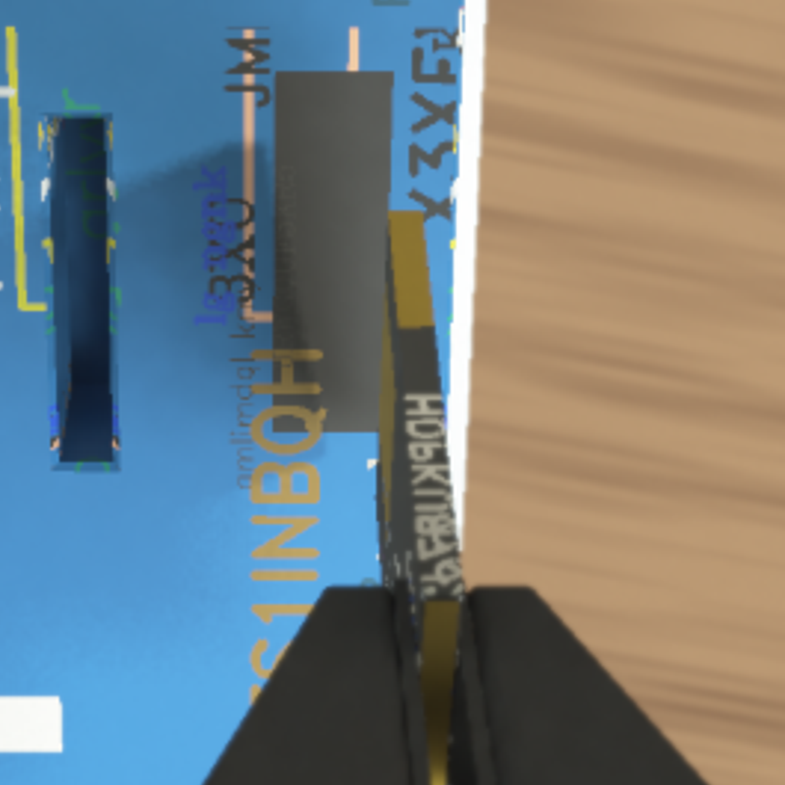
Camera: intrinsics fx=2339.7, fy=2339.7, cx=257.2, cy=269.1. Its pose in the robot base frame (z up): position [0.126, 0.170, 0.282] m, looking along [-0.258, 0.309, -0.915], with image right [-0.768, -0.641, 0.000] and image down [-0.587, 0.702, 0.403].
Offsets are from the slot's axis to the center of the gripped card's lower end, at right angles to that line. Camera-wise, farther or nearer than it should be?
Nearer
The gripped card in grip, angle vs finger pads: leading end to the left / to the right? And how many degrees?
1° left
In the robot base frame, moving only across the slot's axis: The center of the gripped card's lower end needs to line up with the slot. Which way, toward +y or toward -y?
+y
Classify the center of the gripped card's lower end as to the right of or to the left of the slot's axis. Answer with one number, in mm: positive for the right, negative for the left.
20.9
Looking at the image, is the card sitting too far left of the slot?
No
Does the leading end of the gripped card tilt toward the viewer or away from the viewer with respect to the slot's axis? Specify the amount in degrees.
14° toward
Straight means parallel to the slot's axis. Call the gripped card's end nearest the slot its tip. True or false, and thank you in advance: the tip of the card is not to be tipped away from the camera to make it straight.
False
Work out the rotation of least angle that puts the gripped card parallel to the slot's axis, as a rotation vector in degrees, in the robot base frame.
[11, 10, 0]
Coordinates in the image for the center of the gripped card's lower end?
[397, 359]
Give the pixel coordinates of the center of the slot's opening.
[80, 298]
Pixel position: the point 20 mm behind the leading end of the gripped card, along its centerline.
[417, 586]
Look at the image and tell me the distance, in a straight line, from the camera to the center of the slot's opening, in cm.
15.9 cm
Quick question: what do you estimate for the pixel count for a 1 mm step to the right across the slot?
14.8
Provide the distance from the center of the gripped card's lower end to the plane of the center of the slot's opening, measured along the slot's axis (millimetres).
9.8
